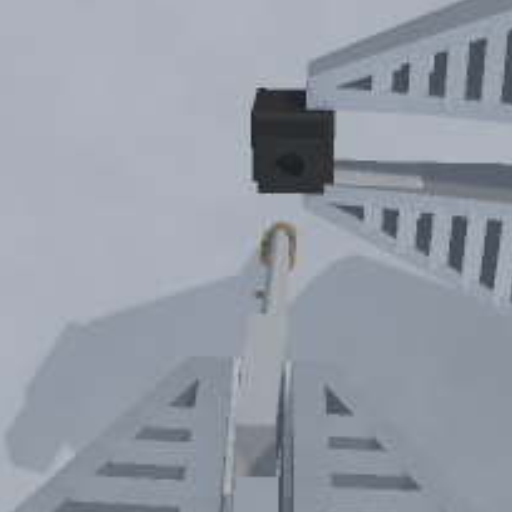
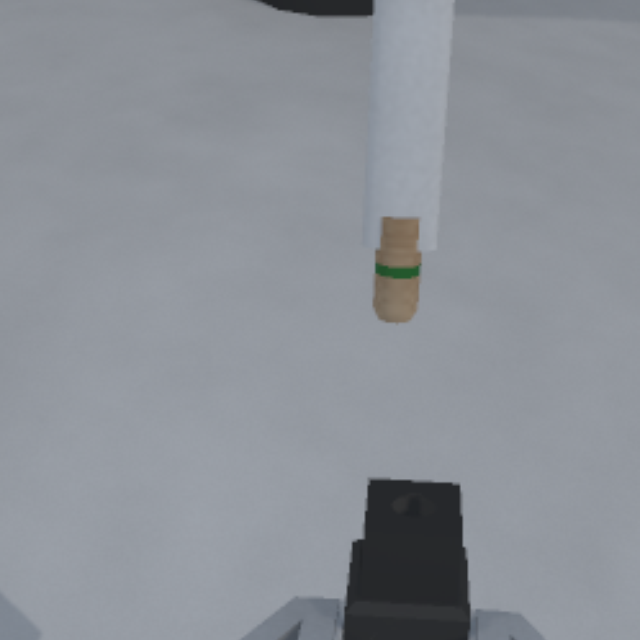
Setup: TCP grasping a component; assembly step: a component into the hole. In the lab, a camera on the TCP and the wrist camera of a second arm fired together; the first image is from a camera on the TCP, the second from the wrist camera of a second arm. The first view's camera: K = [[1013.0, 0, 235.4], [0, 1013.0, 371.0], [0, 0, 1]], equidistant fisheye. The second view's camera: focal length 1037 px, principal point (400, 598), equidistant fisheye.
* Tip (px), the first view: (283, 232)
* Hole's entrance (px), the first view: (290, 165)
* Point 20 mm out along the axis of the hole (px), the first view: (284, 214)
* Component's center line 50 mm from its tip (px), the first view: (257, 435)
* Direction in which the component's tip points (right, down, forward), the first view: [0.09, -0.53, 0.84]
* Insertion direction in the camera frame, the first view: [0.09, -0.53, 0.84]
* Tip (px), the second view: (394, 317)
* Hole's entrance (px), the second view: (414, 506)
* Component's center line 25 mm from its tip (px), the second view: (411, 42)
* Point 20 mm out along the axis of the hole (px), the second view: (428, 314)
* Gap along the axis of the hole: 19.4 mm
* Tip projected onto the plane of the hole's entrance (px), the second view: (384, 503)
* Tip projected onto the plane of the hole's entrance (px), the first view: (289, 183)
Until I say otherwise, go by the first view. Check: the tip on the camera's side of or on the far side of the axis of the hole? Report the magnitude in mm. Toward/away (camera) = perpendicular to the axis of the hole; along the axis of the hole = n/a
Far side, 3.0 mm
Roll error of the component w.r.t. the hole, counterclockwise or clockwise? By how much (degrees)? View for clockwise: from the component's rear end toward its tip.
Counterclockwise, 1 degree
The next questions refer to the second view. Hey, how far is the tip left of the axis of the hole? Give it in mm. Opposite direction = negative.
3.0
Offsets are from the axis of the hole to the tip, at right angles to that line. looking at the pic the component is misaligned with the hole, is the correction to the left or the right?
to the right
